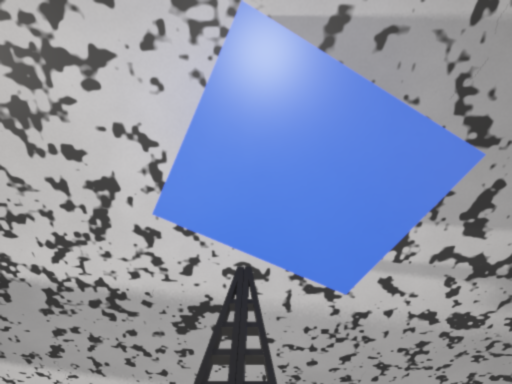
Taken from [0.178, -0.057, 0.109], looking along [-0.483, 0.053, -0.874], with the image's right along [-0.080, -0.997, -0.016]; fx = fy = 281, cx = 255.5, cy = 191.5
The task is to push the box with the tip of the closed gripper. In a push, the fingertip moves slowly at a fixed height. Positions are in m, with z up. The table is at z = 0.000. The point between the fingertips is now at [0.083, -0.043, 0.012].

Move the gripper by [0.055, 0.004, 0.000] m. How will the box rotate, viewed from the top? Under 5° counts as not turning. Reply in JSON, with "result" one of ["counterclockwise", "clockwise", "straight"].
{"result": "clockwise"}

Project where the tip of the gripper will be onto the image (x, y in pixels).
[218, 161]

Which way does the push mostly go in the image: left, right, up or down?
up

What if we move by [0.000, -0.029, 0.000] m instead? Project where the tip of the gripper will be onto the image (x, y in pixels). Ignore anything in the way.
[306, 266]
